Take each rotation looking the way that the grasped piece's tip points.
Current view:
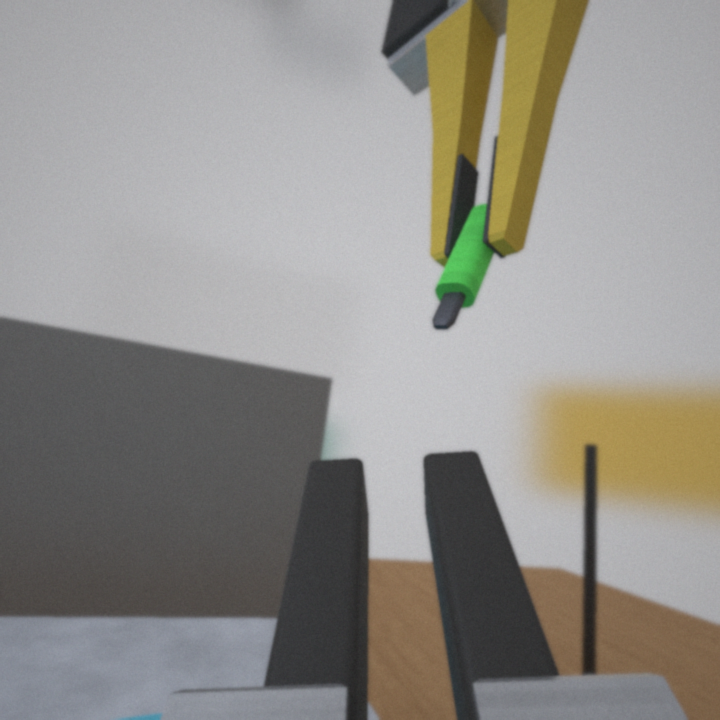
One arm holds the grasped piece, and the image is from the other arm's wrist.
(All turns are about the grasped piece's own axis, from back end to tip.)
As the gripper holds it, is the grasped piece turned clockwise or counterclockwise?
Counterclockwise
